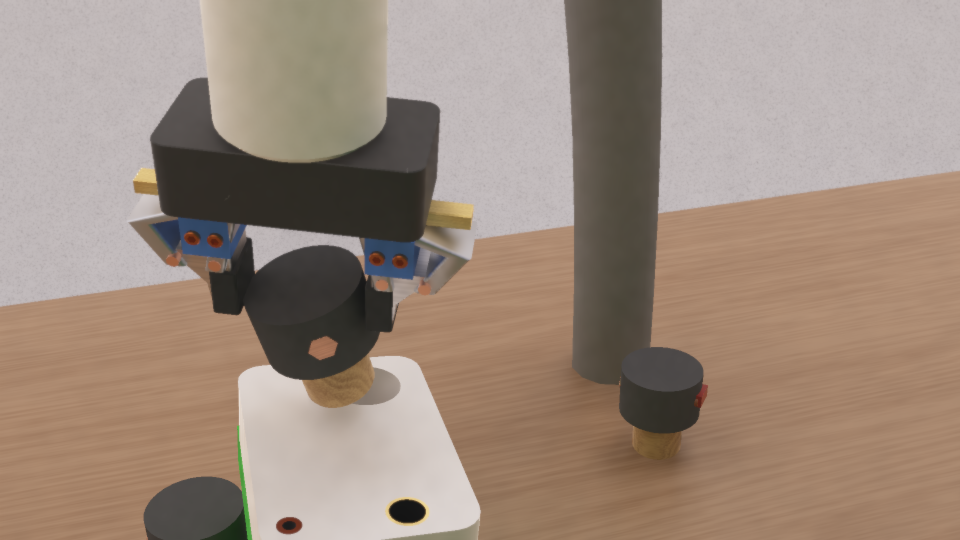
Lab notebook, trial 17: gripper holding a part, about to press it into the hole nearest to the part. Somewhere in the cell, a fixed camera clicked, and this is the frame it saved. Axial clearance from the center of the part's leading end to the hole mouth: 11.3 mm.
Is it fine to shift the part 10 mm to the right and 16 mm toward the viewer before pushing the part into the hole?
No. That move goes the wrong way. Swing the part's rear end 17° to the right and 12° away from the viewer, pivoting on its tip. Move the part 10 mm to the right and 16 mm away from the viewer. Then push it straight in.
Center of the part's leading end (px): (341, 383)
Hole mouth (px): (365, 385)
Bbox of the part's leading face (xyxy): [309, 360, 373, 407]
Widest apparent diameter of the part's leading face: 67 px
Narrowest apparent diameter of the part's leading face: 44 px
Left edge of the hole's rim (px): (329, 384)
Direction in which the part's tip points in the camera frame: [0.19, 0.76, 0.62]
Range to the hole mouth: 43.8 cm
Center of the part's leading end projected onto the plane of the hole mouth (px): (341, 406)
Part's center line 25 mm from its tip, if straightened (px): (343, 329)
